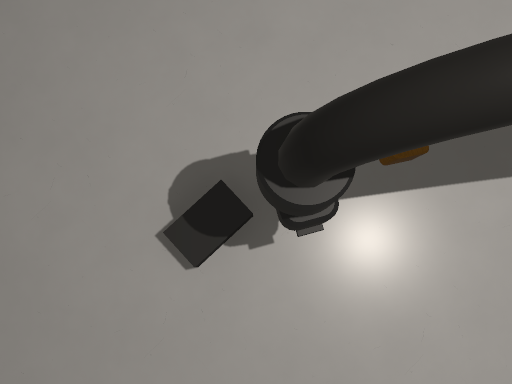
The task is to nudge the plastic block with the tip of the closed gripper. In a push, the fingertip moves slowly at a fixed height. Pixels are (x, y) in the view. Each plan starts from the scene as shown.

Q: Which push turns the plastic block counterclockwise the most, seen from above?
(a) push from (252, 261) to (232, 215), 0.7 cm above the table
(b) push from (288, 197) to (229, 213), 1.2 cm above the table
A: (a)

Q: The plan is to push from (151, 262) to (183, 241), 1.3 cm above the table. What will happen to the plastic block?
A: It slides along with almost no turn.

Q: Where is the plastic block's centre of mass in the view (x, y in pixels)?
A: (209, 224)
